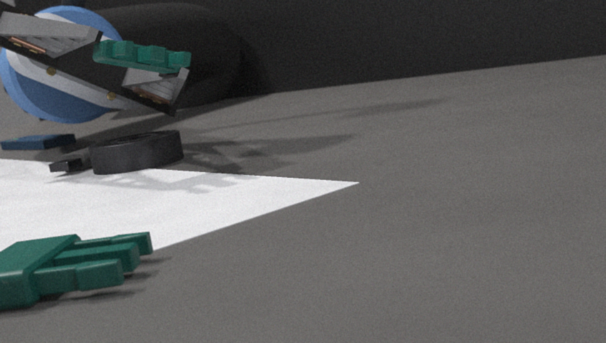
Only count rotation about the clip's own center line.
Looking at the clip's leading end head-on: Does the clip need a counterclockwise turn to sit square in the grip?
No
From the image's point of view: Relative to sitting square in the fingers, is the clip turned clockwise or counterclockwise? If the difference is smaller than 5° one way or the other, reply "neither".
Counterclockwise
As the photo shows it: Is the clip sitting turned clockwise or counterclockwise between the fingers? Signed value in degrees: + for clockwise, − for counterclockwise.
-14
